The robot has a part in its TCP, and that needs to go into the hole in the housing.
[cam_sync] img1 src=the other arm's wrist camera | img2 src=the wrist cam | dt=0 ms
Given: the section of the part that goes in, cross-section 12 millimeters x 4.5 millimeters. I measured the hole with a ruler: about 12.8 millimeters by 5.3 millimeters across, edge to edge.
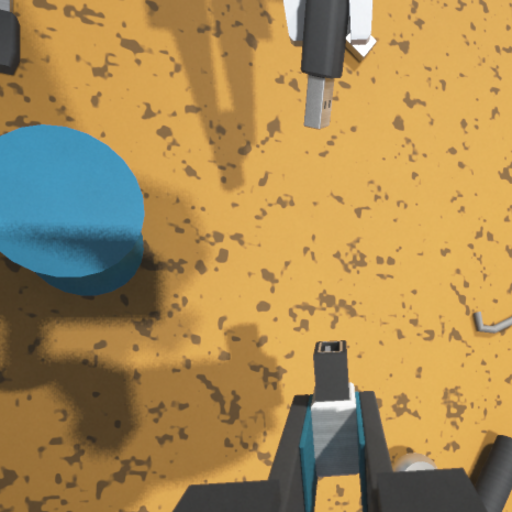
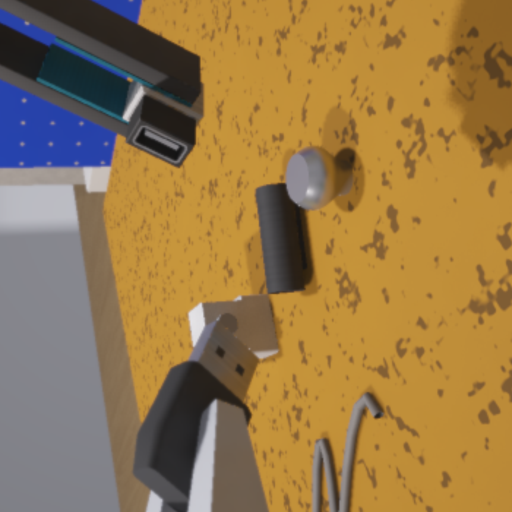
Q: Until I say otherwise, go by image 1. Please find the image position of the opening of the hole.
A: [330, 346]

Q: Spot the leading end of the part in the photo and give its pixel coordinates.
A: [316, 126]

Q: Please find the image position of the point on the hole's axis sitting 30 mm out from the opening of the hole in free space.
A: [322, 231]

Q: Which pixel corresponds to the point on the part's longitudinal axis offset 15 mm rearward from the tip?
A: [323, 61]

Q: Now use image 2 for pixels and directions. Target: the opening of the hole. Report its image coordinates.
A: [160, 144]

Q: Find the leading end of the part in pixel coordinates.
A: [232, 342]

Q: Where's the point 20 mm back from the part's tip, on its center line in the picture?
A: [196, 426]

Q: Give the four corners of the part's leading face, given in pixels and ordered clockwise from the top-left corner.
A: [203, 326], [217, 319], [260, 358], [245, 364]

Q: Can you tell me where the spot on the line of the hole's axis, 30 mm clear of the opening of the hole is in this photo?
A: [152, 216]

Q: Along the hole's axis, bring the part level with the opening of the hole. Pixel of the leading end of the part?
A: [225, 174]

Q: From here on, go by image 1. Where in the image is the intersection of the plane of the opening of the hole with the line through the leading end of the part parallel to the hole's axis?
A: [330, 333]

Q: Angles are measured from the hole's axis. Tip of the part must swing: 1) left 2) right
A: 2

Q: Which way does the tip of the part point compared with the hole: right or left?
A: Left

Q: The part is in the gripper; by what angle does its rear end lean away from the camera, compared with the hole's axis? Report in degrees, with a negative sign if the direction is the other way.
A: -17.3

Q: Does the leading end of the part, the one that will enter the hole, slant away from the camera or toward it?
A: away

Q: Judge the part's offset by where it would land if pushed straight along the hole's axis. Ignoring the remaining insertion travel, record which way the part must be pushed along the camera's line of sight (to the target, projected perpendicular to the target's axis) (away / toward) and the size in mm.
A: Toward, 19.8 mm

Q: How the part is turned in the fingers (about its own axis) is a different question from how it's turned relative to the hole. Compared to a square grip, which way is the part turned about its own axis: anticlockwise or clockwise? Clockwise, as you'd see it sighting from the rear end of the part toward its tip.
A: clockwise

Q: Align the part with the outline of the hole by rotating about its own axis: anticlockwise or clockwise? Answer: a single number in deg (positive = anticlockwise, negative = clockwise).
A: +10.9

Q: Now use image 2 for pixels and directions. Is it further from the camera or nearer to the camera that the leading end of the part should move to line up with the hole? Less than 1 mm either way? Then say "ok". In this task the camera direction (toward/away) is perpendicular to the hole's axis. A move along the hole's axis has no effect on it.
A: nearer

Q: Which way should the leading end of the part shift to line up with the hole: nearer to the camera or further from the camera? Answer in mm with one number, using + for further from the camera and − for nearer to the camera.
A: -9.1
